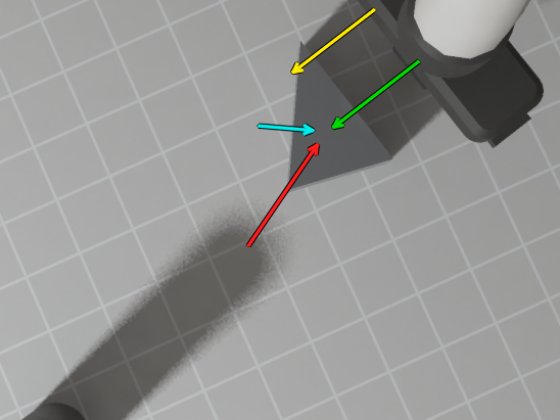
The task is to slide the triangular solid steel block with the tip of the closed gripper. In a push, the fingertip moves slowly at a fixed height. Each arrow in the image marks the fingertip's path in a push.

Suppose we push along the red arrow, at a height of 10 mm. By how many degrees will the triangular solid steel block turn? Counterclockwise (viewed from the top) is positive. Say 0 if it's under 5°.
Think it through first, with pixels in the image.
The push goes from [248, 245] to [317, 145].
In the image, it goes mostly up.
The center of mass is at [325, 132].
The push's line passes through the center of mass.
Pushing up, through the center of mass, slides it with almost no turn.
Answer: 0
